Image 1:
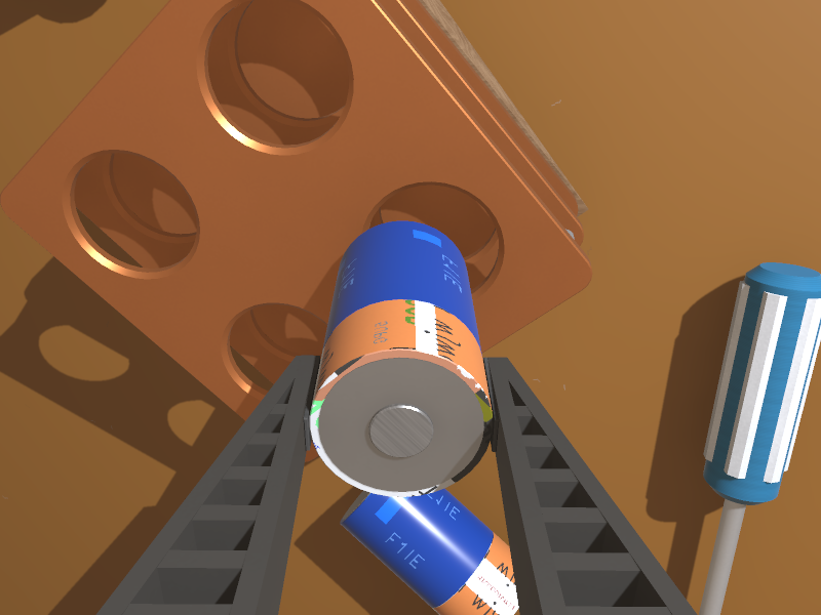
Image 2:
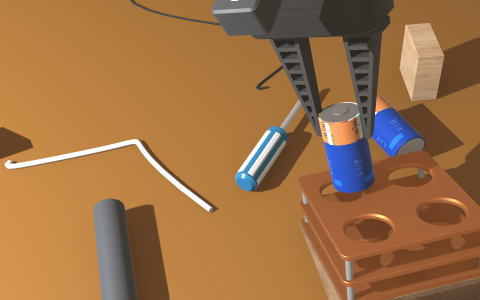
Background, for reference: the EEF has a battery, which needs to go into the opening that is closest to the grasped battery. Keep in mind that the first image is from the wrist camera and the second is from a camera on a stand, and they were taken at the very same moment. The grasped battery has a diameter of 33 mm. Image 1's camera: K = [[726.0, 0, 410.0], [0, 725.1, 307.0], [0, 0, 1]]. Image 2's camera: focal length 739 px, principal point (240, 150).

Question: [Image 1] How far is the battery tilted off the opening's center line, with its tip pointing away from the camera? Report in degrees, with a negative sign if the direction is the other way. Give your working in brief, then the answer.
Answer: If it were straight, the battery would be seen about 30° from end-on
It's seen about 26° from end-on
Its back end leans 30 - 26 = 4° towards the camera, so its tip points away from the camera
Answer: 4
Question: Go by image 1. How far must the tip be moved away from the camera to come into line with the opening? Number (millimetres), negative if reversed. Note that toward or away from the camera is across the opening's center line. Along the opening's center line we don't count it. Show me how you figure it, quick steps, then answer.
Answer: Image 1: tip at (402, 281), opening at (431, 249)
Image 2: tip at (354, 181), opening at (342, 189)
Let g be the gap along the axis, d the offset away from image 1's camera, and s the offset to the right in image 1
s ≈ -5.6 mm
In image 1 it looks 9.1 mm out along the axis: 0.45 g + 0.89 d + 0.03 s = 9.1
In image 2 it looks 6.1 mm out along the axis: 0.85 g + 0.44 d + 0.3 s = 6.1
Solving: g = 5.1 mm, d = 7.8 mm
Answer: -7.8
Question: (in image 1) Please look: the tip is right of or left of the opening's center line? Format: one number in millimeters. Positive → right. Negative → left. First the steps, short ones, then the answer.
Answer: Tip at (402, 281), opening at (431, 249)
Gap along the axis ≈ 5.0 mm
Pushed straight in, it lands at (405, 271)
Its miss has a component of 21.7 px left
Scale that way ≈ 3.9 px/mm
Offset = 21.7 / 3.9 = 5.6 mm
Answer: -5.6
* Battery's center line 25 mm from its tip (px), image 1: (402, 329)
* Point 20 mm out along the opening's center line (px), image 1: (424, 288)
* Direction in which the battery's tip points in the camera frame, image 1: [0.00, -0.47, 0.88]
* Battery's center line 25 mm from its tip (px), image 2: (348, 153)
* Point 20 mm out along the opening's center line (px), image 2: (341, 167)
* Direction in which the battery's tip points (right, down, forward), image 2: [0.24, 0.85, 0.46]
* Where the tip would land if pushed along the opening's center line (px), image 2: (354, 186)
